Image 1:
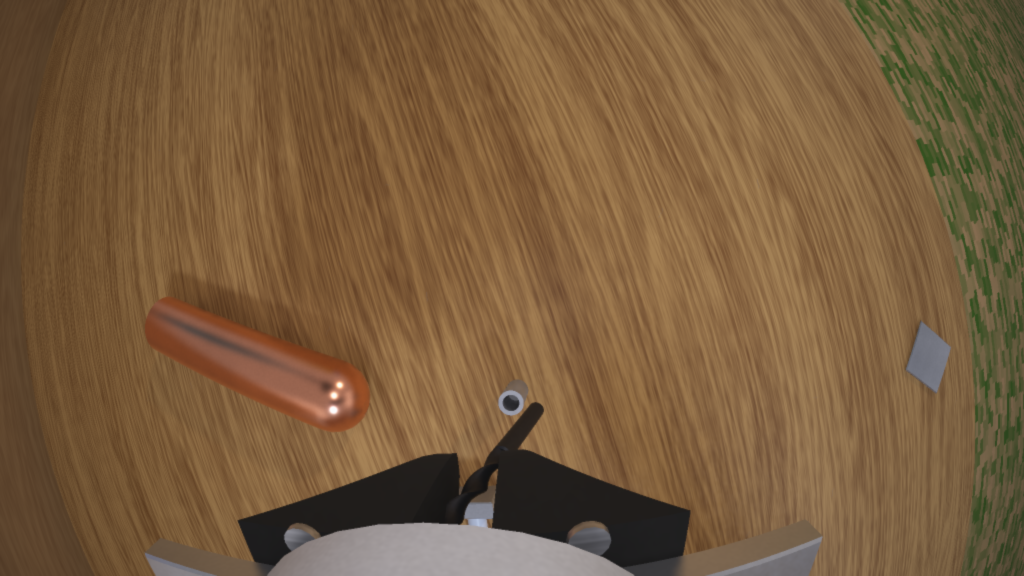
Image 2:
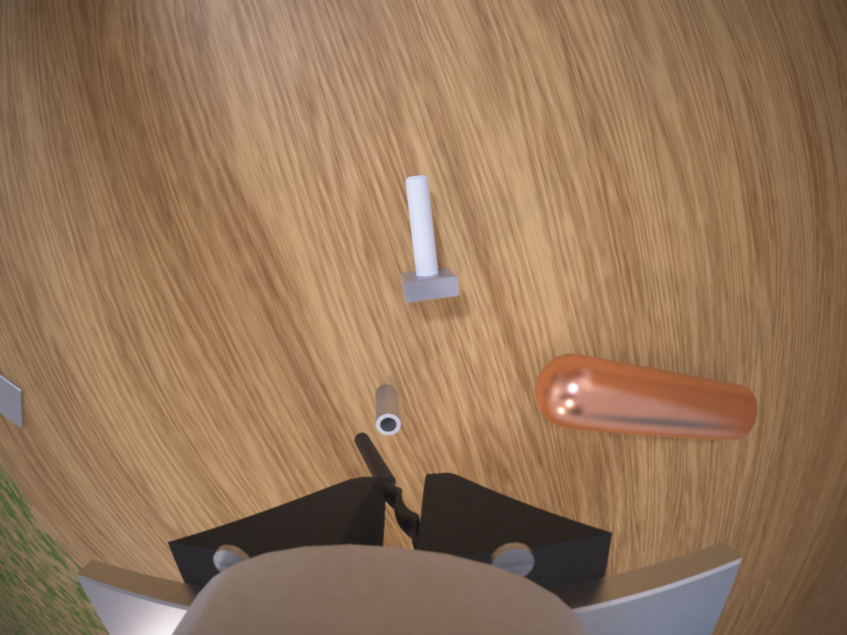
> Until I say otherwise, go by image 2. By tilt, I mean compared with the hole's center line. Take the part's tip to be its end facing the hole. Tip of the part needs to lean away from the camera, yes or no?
No
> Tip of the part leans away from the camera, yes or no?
Yes
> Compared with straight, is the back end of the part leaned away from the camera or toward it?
Toward the camera
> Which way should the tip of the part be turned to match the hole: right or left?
Right
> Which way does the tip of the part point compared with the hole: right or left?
Left
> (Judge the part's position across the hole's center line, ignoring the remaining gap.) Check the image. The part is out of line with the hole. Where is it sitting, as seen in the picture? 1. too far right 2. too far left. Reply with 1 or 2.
2
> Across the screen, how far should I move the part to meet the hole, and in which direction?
9 mm to the right
